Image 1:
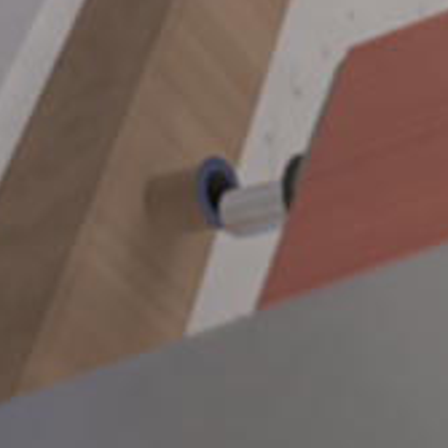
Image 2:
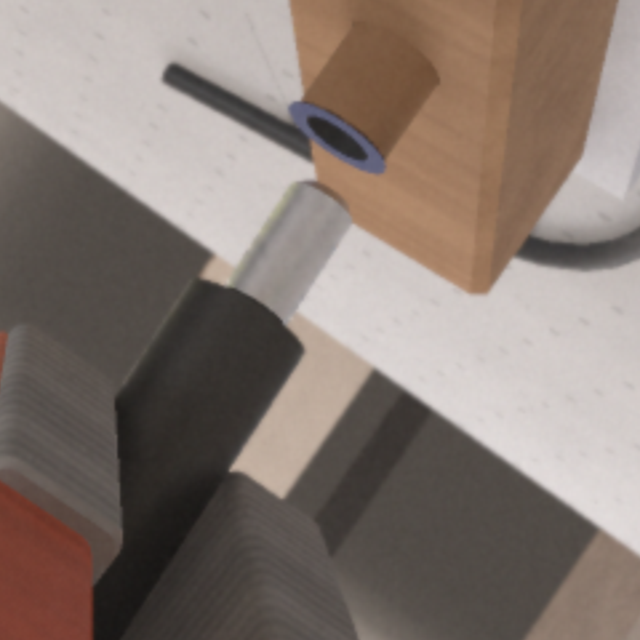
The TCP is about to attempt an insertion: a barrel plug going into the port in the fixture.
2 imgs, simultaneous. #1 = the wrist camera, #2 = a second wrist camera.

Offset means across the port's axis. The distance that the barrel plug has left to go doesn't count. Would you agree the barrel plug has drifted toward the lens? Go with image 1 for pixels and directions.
Yes

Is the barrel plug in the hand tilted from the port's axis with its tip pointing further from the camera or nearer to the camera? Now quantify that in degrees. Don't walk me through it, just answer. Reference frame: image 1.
3 degrees further
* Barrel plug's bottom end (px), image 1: (230, 215)
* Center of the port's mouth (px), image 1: (219, 193)
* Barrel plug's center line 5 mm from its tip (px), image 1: (265, 207)
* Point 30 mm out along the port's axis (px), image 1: (438, 143)
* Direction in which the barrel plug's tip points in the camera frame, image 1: [-0.87, 0.22, 0.44]
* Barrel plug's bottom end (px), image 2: (326, 195)
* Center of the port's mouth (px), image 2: (337, 138)
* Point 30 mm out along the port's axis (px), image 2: (119, 448)
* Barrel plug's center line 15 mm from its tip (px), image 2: (218, 361)
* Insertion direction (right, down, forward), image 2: [0.57, -0.82, 0.07]
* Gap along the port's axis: 6 mm
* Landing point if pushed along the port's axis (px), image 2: (375, 125)
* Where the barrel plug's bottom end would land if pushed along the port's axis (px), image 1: (184, 225)
